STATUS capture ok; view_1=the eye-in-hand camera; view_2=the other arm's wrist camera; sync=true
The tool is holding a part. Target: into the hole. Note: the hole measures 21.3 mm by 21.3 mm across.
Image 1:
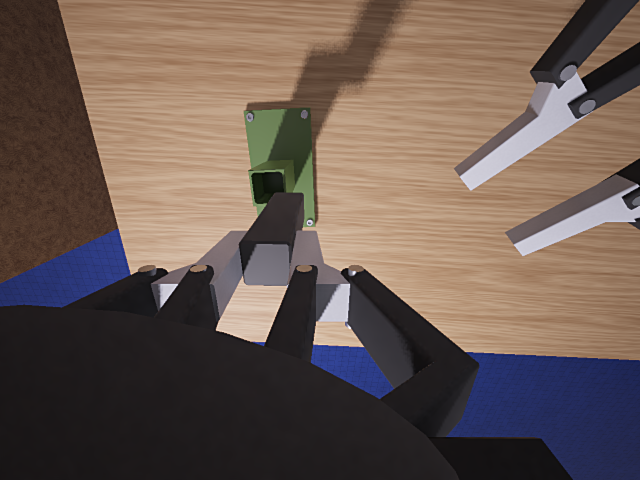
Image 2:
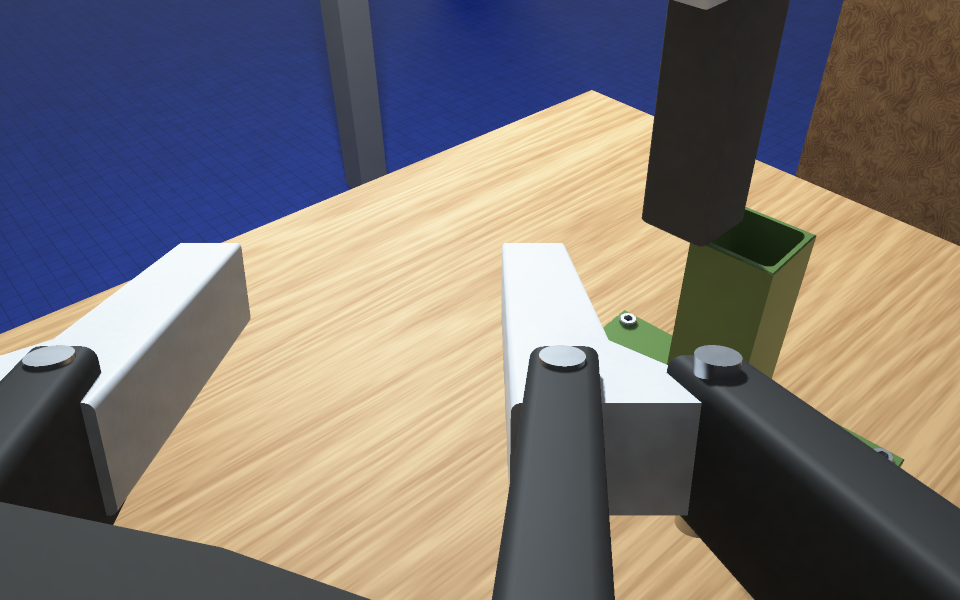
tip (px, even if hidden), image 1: (289, 206)
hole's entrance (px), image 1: (268, 188)
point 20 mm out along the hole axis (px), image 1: (262, 194)
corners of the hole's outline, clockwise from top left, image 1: (250, 172), (282, 171), (284, 202), (254, 204)
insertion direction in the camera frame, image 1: [0.01, -0.40, 0.91]
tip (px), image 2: (691, 221)
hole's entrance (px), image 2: (754, 236)
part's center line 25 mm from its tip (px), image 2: (706, 135)
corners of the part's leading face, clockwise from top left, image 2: (643, 221), (682, 197), (740, 221), (701, 247)
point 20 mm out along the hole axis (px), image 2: (770, 172)
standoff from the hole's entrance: 6.4 mm
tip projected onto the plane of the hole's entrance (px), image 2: (687, 241)
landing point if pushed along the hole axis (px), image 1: (290, 204)
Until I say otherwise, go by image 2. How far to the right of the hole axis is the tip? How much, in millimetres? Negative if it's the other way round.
-16.8
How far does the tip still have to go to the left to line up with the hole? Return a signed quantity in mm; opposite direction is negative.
-16.8
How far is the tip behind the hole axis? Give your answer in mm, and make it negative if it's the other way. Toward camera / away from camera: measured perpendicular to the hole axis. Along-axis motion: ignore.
-8.3
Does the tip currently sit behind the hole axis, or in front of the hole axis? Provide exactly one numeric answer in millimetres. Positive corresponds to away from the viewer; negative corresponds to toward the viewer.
-8.3
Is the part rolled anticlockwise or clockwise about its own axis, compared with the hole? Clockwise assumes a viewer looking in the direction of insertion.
clockwise
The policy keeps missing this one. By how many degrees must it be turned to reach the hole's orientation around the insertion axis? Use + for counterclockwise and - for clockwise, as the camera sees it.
3°
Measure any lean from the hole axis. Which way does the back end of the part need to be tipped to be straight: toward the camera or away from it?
The back end needs to be tipped toward the camera.
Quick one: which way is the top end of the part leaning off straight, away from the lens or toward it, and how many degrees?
Away from the lens, 2°
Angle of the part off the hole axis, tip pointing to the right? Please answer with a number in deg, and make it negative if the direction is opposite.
1
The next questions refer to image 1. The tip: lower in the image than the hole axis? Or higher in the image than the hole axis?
lower
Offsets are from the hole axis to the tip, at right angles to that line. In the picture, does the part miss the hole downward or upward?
It misses downward in the picture.
